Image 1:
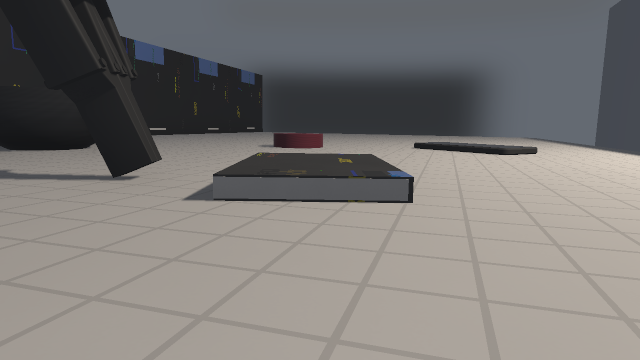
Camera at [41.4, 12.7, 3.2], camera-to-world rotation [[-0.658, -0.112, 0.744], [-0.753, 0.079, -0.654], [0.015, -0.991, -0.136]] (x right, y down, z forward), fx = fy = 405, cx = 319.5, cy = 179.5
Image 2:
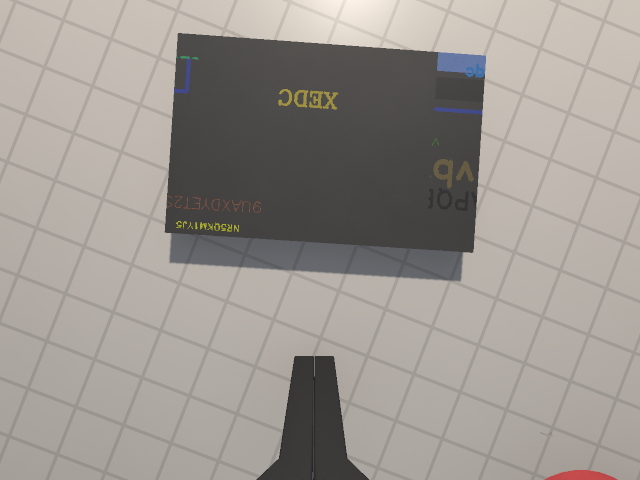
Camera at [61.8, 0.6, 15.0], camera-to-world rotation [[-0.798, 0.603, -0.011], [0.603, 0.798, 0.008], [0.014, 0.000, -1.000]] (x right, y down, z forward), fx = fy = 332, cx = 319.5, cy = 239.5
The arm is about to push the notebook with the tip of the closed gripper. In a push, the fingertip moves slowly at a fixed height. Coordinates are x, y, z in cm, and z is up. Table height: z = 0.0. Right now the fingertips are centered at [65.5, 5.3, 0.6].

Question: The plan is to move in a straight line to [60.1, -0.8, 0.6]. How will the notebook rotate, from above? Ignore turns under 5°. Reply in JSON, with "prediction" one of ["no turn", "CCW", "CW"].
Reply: {"prediction": "no turn"}

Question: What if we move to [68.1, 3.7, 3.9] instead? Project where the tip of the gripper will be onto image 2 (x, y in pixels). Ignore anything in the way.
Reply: [223, 428]

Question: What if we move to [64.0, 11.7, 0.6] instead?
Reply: [429, 472]

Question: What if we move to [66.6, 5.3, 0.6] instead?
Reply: [293, 393]

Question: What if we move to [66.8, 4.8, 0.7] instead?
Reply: [282, 388]

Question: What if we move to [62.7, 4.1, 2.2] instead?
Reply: [351, 327]
